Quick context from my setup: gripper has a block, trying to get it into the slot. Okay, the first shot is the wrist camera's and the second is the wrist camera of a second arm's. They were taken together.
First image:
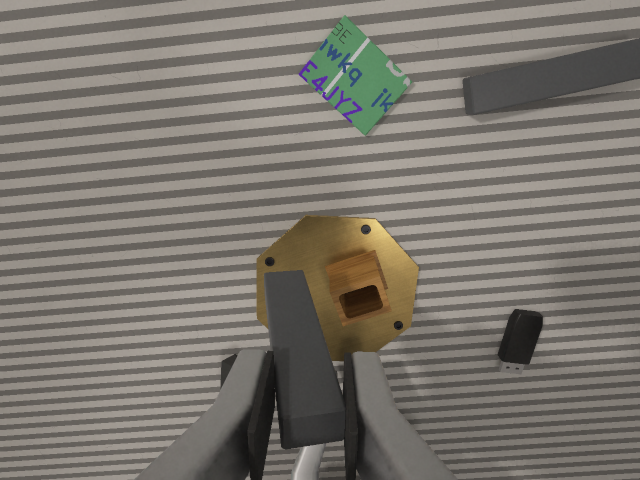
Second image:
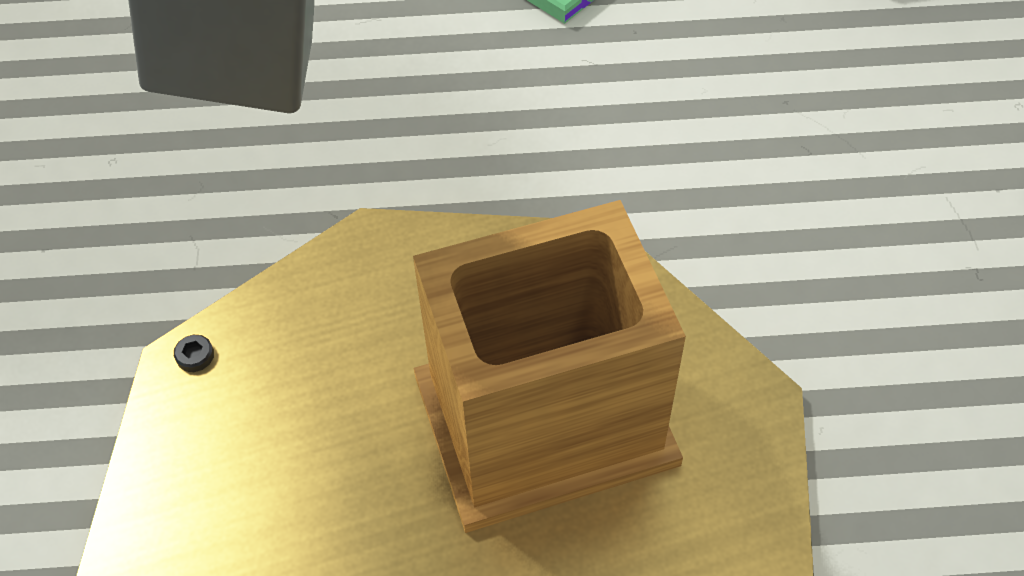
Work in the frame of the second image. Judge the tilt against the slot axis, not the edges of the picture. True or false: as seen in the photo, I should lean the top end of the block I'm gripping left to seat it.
True
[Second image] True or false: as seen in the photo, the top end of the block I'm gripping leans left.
False
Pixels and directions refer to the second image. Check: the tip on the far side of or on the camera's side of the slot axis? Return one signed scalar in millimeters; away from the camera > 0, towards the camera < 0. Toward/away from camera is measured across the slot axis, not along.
27.4
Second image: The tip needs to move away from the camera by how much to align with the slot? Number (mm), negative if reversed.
-27.4
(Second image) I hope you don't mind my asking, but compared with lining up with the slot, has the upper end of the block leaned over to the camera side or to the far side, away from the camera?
Camera side
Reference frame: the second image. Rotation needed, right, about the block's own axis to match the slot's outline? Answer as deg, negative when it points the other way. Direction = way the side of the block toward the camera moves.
21
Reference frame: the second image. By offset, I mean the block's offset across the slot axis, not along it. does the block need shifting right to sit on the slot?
yes
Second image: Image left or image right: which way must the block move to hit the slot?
Image right
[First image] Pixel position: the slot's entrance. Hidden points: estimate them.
(360, 301)
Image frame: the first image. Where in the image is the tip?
(284, 282)
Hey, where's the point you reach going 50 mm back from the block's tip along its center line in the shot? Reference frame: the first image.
(298, 352)
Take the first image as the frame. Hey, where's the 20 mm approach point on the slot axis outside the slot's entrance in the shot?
(364, 321)
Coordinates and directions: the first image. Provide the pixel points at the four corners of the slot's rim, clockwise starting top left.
(337, 295), (375, 283), (384, 308), (346, 319)
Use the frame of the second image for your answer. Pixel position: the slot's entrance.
(545, 295)
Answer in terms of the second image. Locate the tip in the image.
(228, 64)
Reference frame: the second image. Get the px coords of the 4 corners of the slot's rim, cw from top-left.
(445, 269), (605, 225), (649, 321), (481, 370)
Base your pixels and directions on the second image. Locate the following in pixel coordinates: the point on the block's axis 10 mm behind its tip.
(226, 6)
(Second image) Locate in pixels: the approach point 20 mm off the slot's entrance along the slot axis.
(546, 191)
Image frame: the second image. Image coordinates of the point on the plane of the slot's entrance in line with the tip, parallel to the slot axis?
(258, 165)
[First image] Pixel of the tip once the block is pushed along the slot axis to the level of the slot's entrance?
(287, 266)
